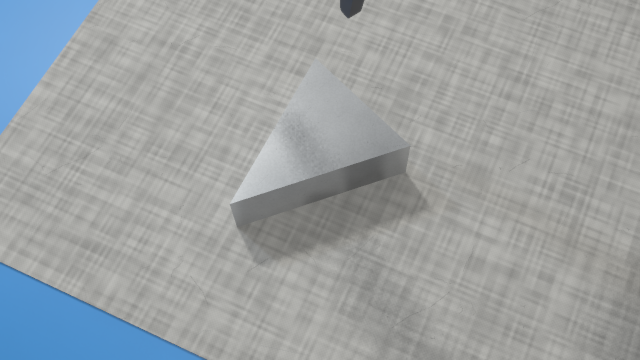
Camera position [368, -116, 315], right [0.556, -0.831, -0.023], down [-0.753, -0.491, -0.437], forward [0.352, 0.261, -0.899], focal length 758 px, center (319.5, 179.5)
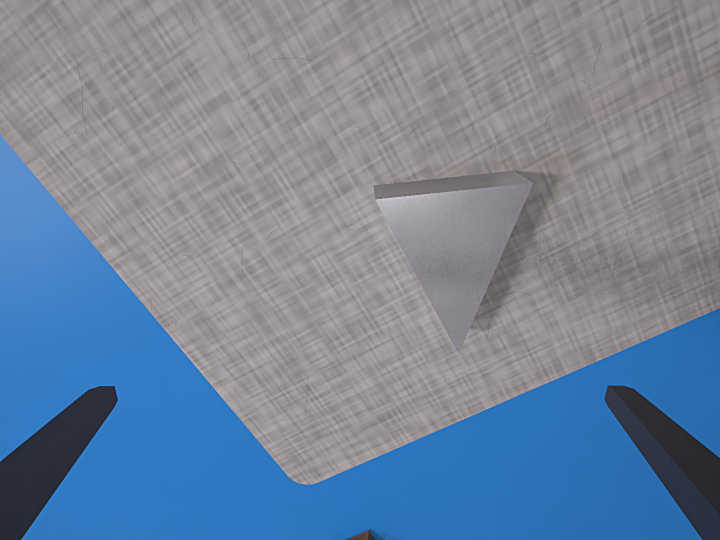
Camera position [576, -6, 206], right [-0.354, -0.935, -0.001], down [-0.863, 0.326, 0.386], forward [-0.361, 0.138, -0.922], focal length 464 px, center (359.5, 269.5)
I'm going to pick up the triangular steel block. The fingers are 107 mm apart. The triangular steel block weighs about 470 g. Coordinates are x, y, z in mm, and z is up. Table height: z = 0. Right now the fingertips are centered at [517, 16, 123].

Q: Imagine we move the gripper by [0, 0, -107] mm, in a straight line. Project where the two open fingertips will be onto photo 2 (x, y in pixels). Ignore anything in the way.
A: [237, 236] and [484, 235]

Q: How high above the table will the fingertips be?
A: 15 mm

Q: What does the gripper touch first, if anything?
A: The triangular steel block
